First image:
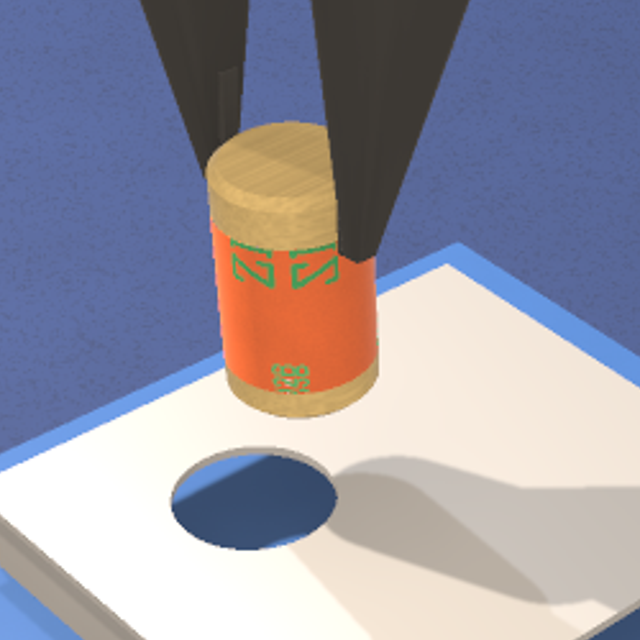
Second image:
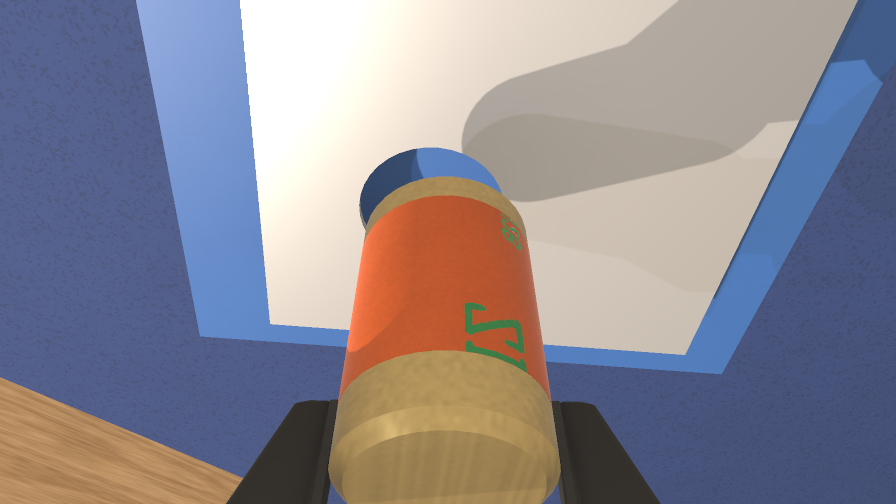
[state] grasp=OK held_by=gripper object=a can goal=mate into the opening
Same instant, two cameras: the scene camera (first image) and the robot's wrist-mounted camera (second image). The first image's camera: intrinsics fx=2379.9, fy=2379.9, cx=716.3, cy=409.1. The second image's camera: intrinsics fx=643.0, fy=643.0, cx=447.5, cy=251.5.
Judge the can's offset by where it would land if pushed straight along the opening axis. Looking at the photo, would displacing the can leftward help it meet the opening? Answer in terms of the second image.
Yes
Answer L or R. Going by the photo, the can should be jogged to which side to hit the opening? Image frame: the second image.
L
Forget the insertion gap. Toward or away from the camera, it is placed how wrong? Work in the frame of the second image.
Too much toward the camera
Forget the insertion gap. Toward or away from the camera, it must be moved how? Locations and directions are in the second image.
Away from the camera
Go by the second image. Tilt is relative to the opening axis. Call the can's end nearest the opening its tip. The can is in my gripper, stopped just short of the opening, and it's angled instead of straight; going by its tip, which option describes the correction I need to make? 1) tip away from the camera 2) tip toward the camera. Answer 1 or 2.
1
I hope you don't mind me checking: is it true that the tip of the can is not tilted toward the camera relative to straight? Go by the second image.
No
